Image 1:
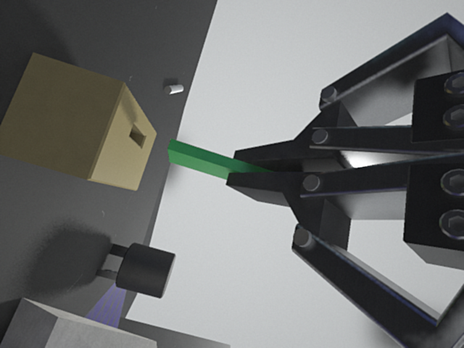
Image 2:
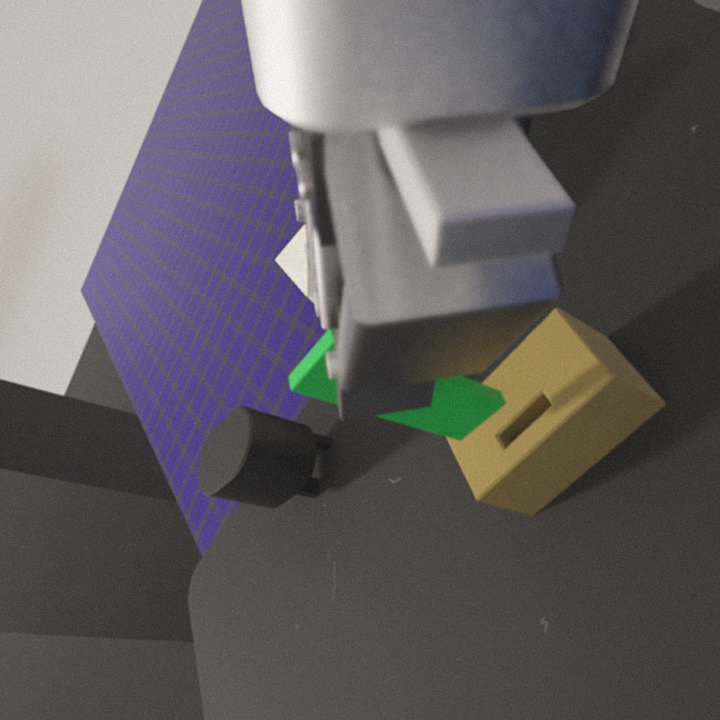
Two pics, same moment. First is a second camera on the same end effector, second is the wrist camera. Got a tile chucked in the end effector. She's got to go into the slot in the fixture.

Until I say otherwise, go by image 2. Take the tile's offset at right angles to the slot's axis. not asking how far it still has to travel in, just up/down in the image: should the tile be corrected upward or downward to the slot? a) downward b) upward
b
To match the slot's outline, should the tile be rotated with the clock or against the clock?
against
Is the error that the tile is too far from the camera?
Yes
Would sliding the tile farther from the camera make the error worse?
Yes
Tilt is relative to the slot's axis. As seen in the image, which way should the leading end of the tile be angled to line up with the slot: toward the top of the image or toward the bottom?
bottom
